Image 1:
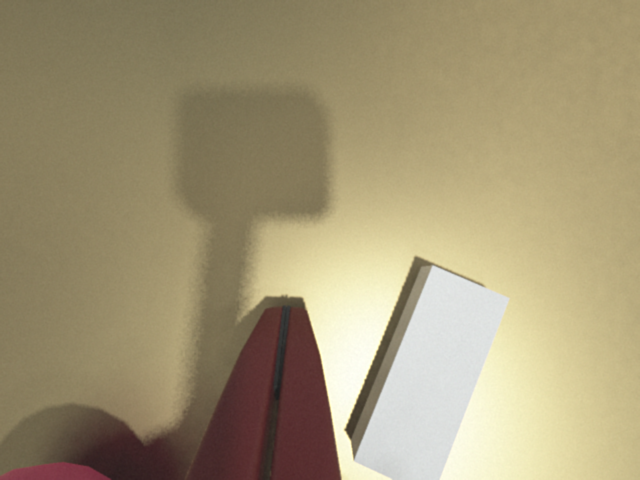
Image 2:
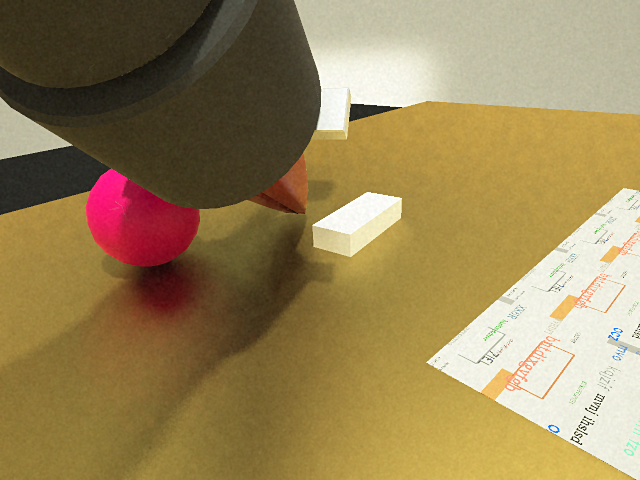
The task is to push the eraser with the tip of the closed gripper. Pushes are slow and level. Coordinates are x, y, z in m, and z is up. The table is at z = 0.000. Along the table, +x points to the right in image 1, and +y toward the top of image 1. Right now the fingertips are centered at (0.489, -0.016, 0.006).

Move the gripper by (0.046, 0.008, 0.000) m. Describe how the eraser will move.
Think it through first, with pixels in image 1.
The push goes from (287, 312) to (456, 283).
In image 1, it goes mostly right.
The center of mass is at (426, 372).
The push's line passes above the center of mass.
Pushing right, above the center of mass, turns it clockwise.
Answer: It slides, and turns clockwise by about 35° (seen from above).
